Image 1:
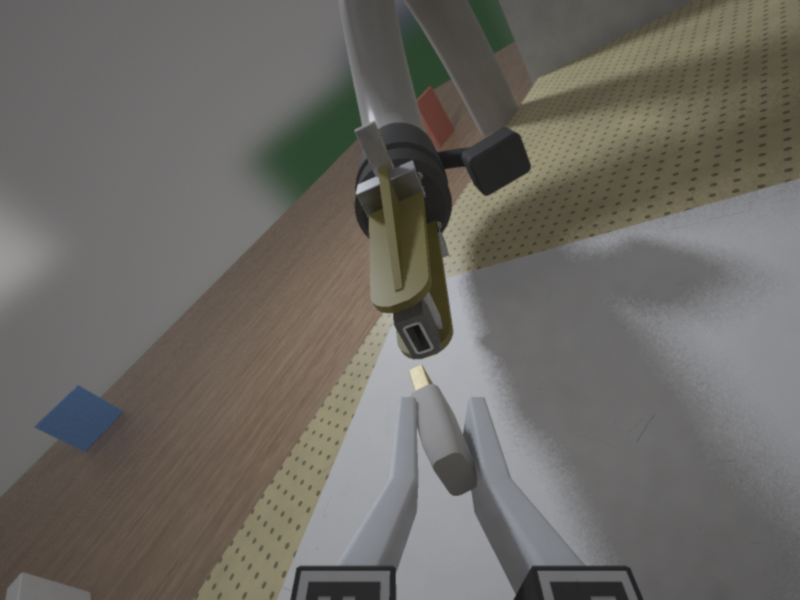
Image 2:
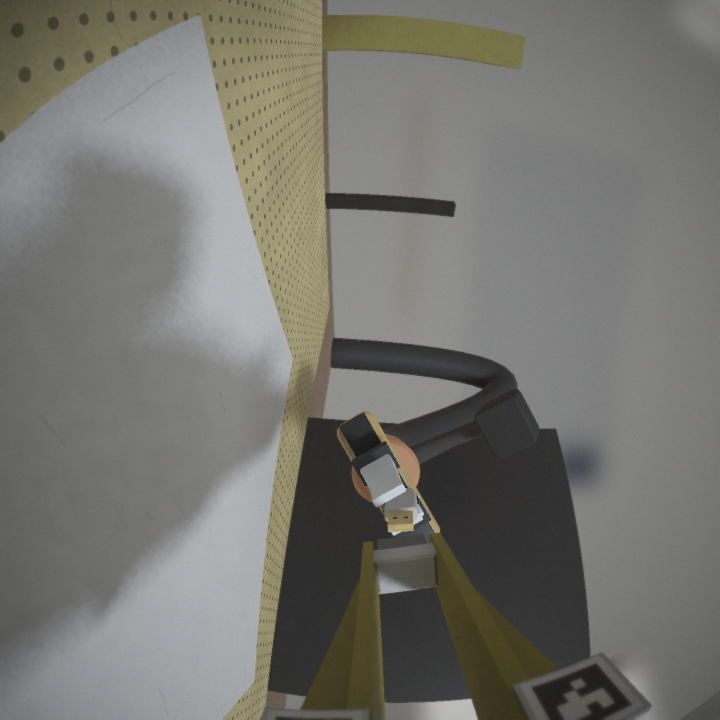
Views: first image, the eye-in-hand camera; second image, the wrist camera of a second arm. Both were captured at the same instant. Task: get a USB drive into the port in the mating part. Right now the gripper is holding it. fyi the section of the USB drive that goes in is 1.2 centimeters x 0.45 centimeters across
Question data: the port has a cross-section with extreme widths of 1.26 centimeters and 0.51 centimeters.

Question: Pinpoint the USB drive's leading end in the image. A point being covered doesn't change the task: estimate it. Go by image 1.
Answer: x=423, y=380
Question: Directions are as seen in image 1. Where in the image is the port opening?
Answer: x=418, y=338
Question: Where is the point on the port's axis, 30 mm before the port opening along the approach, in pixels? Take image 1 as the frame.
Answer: x=425, y=405
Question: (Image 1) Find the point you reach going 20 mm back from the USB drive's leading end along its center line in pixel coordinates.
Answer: x=439, y=427
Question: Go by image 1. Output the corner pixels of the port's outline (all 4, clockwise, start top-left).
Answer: x=405, y=328, x=418, y=323, x=431, y=348, x=418, y=352
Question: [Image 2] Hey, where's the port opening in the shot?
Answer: x=401, y=548
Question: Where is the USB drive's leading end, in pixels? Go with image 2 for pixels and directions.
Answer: x=400, y=528
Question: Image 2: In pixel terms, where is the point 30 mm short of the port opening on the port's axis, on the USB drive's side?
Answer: x=396, y=523
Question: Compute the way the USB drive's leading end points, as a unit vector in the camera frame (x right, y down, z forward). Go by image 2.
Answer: [-0.11, 0.12, -0.99]
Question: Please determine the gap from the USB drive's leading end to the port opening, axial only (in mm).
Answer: 22
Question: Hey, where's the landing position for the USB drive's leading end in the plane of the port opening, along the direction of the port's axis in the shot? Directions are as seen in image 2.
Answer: x=404, y=546
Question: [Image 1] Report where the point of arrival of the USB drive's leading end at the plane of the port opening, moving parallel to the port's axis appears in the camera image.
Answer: x=418, y=335
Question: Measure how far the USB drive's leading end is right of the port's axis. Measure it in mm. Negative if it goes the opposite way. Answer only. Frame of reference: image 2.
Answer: +2
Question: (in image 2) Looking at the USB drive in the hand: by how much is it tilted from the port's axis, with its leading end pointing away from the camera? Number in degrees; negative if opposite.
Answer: +10
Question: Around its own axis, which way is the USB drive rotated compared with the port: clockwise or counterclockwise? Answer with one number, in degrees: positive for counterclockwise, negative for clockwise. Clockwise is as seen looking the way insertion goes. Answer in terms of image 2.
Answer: +2
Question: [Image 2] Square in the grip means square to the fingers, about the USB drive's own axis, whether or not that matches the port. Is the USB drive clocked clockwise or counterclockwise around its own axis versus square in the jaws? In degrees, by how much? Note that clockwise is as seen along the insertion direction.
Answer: 26° counterclockwise
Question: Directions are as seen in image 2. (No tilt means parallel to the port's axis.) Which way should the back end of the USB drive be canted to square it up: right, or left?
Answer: It should be canted left.
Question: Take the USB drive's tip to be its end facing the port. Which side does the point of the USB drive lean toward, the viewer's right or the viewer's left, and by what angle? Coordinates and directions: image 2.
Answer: The viewer's left, 8°
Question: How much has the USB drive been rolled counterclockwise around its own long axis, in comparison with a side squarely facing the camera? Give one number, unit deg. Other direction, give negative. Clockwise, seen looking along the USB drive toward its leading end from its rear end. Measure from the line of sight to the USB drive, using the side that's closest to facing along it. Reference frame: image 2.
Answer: -4
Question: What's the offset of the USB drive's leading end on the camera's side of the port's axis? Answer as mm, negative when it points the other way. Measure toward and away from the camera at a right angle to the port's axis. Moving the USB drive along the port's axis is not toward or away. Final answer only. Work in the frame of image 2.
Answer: +1
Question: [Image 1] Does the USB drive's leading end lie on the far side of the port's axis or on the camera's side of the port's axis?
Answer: camera's side
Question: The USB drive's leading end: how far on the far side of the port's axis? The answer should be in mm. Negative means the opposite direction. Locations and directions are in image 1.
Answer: -2
